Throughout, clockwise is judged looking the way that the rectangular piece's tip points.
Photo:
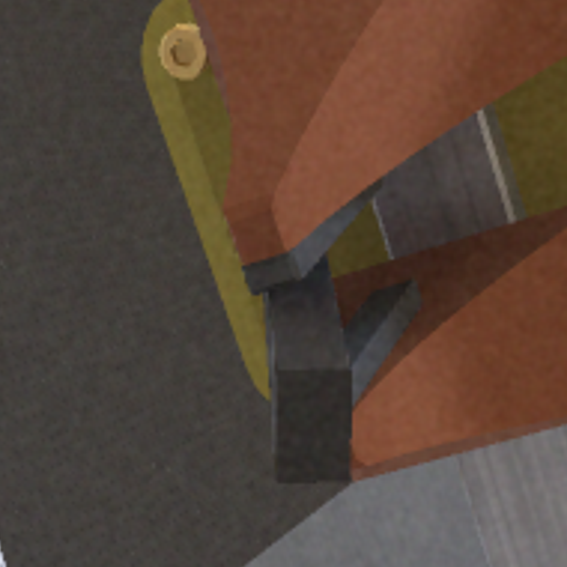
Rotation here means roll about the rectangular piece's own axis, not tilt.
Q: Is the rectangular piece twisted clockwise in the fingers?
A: No
